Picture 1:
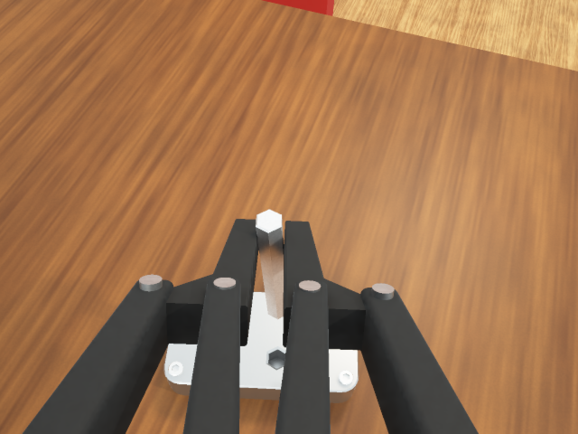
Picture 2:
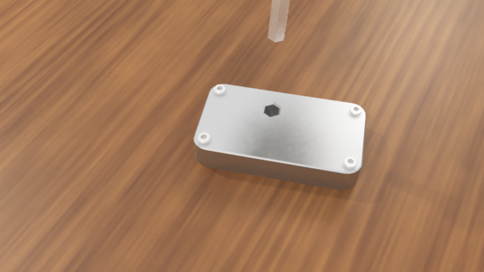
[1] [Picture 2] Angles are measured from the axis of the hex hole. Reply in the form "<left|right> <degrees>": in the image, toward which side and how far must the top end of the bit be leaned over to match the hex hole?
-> left 3.2
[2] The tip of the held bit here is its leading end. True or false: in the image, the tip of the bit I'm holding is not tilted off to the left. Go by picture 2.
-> False
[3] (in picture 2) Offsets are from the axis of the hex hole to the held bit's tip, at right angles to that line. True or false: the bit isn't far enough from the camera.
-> False
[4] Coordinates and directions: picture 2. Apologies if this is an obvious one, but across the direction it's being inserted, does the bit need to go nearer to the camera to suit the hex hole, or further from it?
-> nearer
